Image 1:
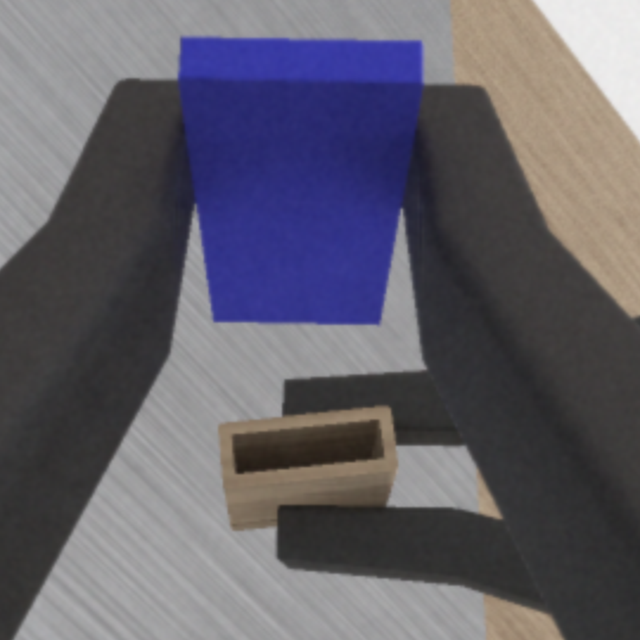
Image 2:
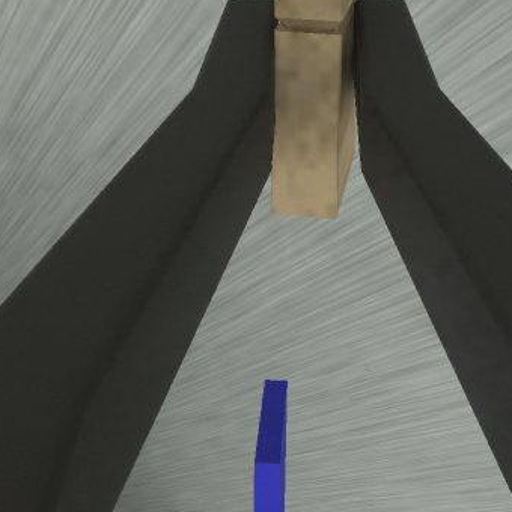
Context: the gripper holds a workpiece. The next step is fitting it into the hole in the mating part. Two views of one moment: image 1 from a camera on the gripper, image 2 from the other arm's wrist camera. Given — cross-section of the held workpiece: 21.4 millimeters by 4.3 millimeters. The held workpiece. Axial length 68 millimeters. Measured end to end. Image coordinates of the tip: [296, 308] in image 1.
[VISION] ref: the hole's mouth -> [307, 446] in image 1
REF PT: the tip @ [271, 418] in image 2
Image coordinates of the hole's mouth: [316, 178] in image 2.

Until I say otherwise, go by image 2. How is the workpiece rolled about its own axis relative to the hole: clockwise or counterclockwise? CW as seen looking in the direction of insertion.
clockwise
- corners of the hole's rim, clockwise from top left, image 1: [231, 434], [379, 419], [384, 458], [234, 474]
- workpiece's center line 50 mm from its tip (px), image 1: [299, 146]
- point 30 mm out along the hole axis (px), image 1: [310, 394]
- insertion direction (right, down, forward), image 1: [0.00, 0.49, 0.87]
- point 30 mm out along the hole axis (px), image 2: [312, 343]
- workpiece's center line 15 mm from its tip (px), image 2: [270, 491]
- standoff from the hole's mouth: 46.4 mm
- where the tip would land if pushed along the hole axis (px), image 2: [276, 172]
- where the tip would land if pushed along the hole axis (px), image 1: [295, 402]

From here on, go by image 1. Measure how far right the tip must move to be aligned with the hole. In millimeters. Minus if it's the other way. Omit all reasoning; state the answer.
1.9

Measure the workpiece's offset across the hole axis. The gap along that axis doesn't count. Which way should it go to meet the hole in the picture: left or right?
Right

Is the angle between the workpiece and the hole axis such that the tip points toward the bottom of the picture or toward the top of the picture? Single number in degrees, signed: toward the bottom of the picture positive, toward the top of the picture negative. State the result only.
0

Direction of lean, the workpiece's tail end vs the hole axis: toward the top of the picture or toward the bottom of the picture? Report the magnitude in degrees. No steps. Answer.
0°
